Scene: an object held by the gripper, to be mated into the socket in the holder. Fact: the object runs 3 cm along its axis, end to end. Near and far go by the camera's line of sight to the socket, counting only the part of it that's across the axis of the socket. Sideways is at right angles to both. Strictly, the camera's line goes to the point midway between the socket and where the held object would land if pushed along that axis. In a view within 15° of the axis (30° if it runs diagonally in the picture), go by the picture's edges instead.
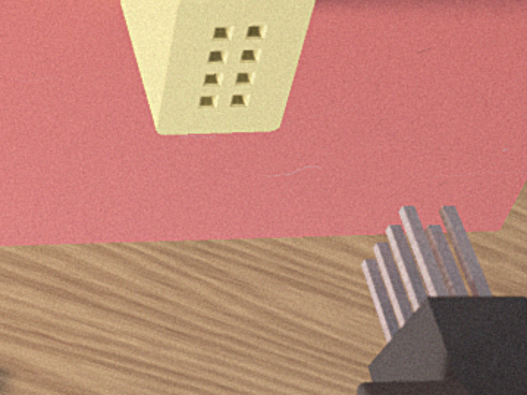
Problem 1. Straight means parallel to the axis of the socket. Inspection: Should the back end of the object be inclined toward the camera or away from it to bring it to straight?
The back end should be inclined 8° toward the camera.
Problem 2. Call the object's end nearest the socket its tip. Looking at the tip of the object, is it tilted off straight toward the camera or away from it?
Toward
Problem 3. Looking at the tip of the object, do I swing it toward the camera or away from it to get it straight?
Away
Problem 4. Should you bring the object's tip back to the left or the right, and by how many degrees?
The left, 5°
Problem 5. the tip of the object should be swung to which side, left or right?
left
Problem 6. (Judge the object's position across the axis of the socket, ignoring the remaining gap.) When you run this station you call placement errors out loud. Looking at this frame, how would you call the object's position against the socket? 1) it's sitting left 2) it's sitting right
2
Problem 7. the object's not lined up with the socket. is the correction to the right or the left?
to the left
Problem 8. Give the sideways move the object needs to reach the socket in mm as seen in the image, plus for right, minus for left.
-8.9 mm
